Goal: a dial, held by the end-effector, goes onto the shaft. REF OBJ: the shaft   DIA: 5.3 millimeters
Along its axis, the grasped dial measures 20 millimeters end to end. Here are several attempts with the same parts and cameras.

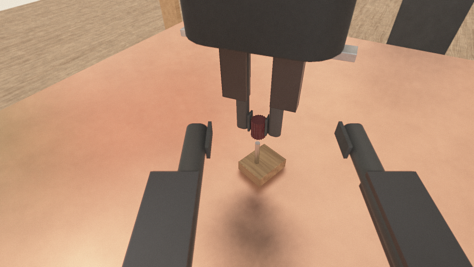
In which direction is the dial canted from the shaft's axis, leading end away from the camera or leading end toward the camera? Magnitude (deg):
0°

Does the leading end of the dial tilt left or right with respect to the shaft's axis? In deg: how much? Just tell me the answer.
0°

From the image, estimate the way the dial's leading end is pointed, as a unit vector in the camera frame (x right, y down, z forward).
[0.02, 0.73, 0.68]

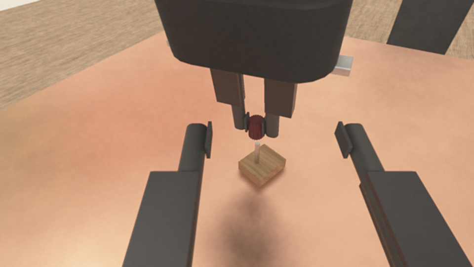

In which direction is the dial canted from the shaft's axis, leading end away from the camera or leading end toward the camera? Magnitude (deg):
0°

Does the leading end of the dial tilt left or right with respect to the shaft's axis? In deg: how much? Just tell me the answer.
0°

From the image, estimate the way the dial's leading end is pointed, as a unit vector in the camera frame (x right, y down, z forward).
[0.02, 0.74, 0.68]

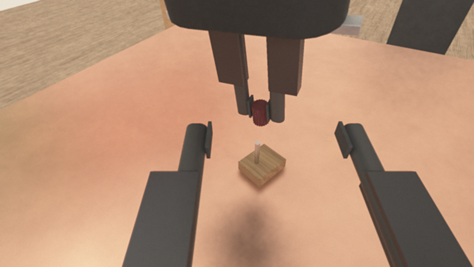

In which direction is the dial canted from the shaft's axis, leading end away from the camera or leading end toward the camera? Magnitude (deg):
Away, 5°

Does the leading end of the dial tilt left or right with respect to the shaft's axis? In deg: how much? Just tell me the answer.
Right, 5°

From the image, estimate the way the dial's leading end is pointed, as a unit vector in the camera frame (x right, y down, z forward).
[0.12, 0.68, 0.73]
